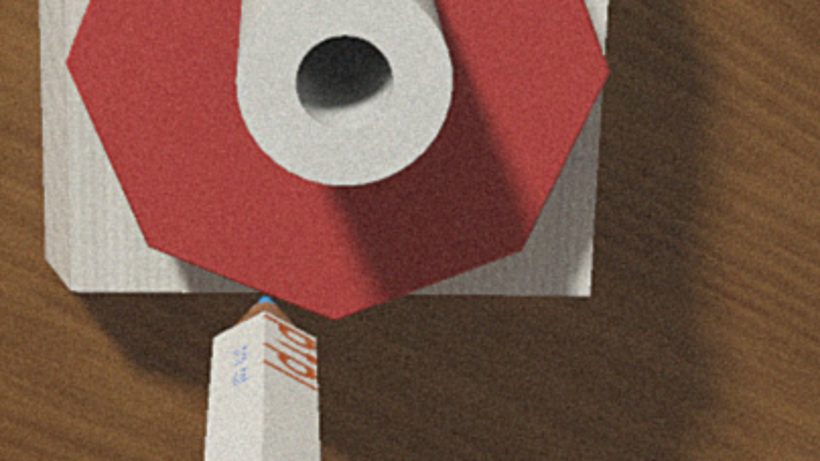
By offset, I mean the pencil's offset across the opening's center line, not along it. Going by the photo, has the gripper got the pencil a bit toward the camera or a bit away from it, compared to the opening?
A bit away from the camera, 6.6 mm.
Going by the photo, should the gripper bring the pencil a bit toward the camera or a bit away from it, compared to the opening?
A bit toward the camera, 6.6 mm.
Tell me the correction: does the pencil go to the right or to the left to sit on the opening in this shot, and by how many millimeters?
To the right, 7.1 millimeters
